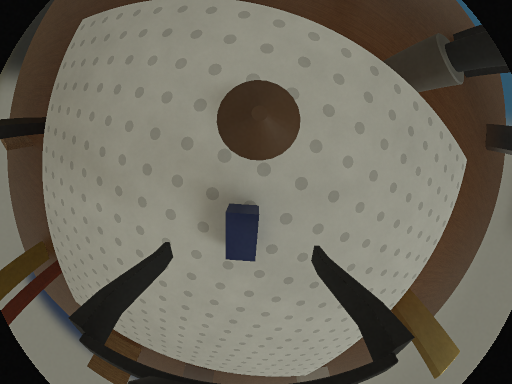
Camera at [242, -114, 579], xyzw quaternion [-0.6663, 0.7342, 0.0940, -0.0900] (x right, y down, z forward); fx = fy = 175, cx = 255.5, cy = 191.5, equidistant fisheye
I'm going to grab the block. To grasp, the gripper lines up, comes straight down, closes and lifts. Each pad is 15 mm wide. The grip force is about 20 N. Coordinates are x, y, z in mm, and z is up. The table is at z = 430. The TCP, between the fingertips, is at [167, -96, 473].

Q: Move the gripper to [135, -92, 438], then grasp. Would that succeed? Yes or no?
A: No

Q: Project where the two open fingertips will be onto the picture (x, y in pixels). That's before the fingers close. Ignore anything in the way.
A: [190, 257] and [296, 260]

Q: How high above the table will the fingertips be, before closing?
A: 8 mm

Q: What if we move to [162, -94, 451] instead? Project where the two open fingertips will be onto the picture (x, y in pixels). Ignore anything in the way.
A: [180, 242] and [302, 244]

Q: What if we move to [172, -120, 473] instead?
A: [198, 245] and [341, 243]

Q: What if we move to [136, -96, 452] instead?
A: [189, 265] and [304, 267]

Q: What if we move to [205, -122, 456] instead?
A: [197, 194] and [337, 196]

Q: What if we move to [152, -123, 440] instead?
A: [215, 244] and [327, 242]

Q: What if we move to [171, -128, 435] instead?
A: [218, 223] and [332, 222]

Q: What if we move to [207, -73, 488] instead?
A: [122, 210] and [284, 216]
